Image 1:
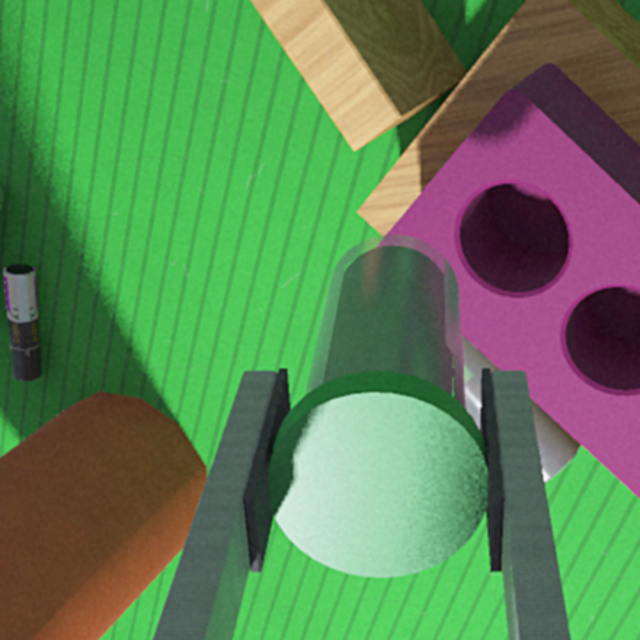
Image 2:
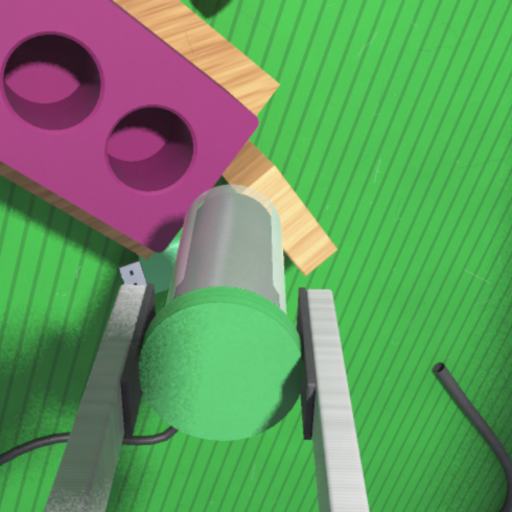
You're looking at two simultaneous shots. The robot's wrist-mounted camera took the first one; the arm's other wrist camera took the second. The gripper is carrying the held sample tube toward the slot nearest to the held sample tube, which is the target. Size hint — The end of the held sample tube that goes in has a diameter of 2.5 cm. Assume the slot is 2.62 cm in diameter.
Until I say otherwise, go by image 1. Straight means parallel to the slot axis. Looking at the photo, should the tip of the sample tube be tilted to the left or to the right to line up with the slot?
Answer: To the right.

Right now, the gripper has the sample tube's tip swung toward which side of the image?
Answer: Left

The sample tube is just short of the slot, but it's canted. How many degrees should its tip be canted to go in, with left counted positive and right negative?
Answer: -19°

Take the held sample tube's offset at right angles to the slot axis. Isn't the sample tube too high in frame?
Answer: Yes

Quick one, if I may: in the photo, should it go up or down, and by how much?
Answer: Down, 4.7 mm

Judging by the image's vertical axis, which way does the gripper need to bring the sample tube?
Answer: Down

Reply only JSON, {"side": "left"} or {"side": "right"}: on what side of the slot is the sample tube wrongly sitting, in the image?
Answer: {"side": "left"}

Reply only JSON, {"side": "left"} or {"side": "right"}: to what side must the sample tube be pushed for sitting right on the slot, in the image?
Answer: {"side": "right"}

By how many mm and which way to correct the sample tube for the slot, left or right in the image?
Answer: 9.7 mm right
